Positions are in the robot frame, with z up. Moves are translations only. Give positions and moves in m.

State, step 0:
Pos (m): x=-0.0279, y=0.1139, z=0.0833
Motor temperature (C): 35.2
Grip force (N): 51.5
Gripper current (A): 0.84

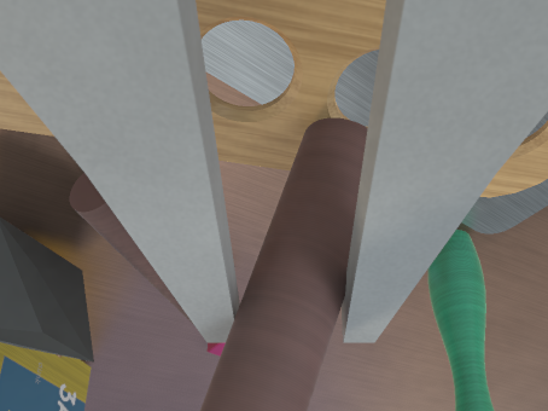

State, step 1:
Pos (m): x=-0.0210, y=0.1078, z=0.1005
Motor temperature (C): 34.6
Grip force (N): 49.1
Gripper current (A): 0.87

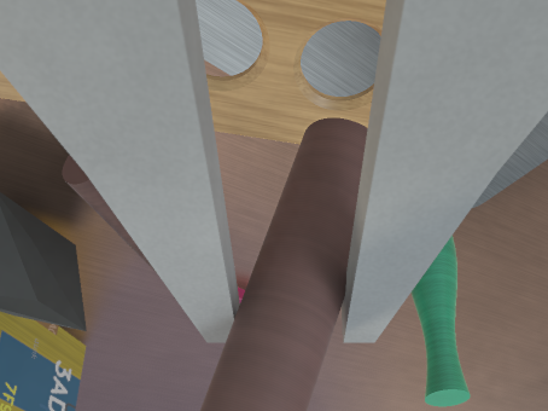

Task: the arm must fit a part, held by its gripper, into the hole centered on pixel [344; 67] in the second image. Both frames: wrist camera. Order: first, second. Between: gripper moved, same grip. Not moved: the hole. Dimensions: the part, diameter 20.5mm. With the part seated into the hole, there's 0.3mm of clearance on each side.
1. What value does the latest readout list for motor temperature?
34.6 C
